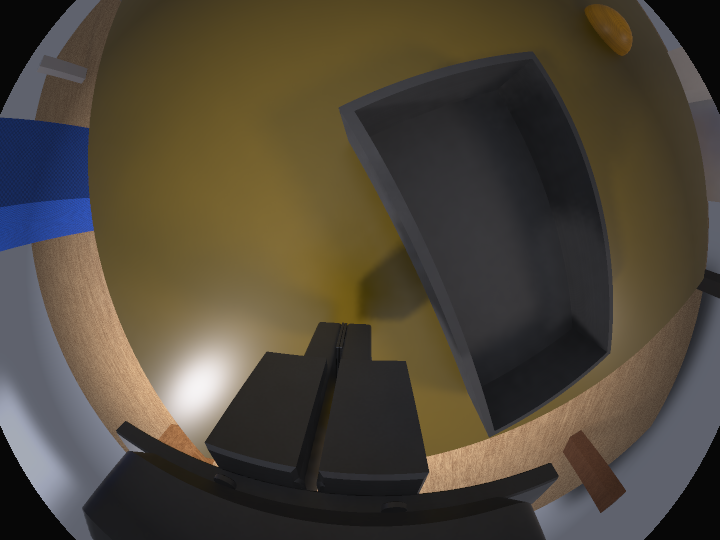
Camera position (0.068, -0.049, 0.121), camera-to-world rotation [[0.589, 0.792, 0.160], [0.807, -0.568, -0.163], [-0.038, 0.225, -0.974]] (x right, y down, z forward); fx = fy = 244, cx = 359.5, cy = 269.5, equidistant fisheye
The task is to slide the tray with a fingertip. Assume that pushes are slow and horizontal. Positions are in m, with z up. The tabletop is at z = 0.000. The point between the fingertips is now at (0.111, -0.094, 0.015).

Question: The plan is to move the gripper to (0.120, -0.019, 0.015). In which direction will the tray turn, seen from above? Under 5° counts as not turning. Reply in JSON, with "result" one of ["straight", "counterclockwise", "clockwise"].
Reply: {"result": "straight"}

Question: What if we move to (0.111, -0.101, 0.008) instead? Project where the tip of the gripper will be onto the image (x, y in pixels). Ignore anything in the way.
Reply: (335, 342)

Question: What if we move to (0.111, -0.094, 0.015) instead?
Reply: (344, 342)
